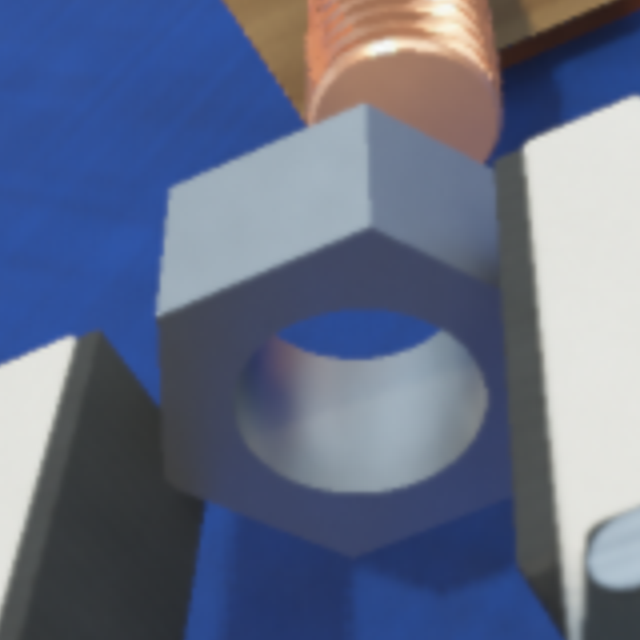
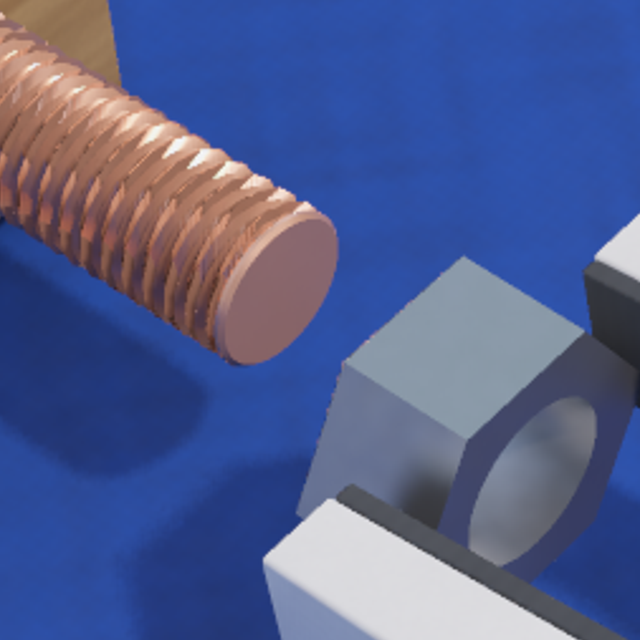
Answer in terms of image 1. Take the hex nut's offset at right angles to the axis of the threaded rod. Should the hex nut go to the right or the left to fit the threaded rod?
It should go to the right.
